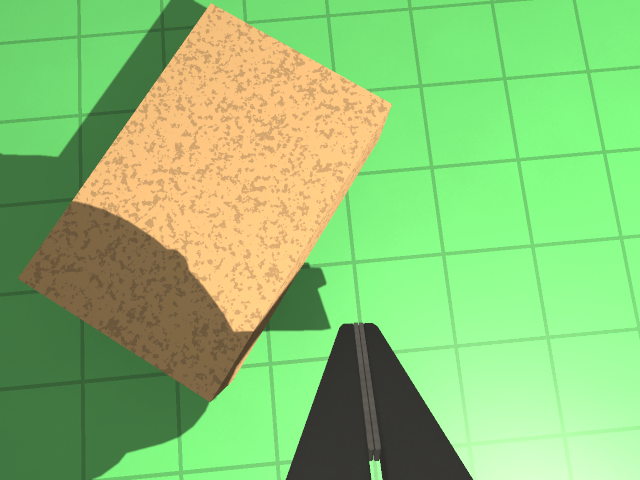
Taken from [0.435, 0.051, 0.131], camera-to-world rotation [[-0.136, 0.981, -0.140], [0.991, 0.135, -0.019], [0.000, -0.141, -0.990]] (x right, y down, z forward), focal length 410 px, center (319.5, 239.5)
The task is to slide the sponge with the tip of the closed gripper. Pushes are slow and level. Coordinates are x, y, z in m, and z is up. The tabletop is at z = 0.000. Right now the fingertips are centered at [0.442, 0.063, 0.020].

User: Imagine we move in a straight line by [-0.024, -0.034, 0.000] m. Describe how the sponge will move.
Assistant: It slides along with almost no turn.

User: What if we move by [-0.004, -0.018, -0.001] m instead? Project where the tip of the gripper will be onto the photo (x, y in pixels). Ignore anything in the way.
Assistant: [291, 303]

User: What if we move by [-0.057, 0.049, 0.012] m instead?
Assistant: [580, 132]

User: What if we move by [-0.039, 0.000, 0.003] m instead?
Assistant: [376, 183]
